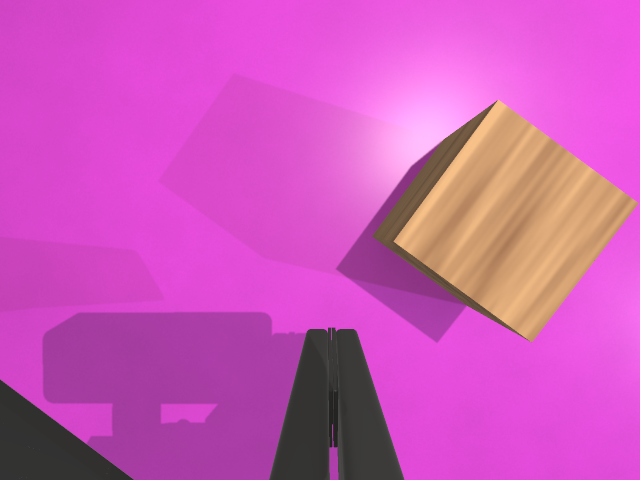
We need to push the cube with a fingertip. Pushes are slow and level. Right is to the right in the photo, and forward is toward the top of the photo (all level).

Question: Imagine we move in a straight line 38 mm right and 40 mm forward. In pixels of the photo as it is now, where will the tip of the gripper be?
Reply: (461, 216)

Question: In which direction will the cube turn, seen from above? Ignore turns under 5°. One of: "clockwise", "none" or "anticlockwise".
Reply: clockwise

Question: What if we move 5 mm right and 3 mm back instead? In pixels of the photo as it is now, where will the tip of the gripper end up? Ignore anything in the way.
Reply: (347, 363)

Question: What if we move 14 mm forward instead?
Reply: (331, 306)

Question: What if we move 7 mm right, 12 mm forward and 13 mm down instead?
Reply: (353, 304)

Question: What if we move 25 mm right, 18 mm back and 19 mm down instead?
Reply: (402, 385)
